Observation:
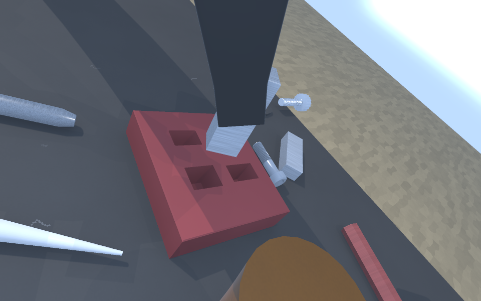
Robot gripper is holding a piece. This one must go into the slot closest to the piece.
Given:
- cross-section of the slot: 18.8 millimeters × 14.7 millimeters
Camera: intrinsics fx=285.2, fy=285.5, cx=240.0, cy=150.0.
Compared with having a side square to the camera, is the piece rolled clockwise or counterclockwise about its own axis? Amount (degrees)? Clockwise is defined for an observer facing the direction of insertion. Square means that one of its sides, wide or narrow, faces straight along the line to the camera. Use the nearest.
Counterclockwise, 21.4°
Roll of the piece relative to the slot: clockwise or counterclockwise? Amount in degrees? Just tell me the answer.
Clockwise, 24.6°
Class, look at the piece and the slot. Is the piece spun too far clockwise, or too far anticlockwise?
clockwise
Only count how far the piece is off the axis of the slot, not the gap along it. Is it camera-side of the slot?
Yes.
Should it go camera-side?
No.
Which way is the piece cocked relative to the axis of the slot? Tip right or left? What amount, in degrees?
Right, 3.6°
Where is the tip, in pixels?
[220, 145]
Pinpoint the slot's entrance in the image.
[204, 176]
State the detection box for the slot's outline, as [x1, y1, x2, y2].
[184, 165, 223, 190]
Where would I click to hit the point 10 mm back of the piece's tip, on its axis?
[228, 131]
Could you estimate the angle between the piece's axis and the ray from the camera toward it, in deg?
47.3°
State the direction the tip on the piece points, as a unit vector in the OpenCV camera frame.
[-0.40, 0.63, 0.66]
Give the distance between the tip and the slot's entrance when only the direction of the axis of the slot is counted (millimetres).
27.1 mm
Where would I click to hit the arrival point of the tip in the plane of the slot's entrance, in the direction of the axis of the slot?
[199, 177]
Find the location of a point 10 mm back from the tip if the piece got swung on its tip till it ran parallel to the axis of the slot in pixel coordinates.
[229, 131]
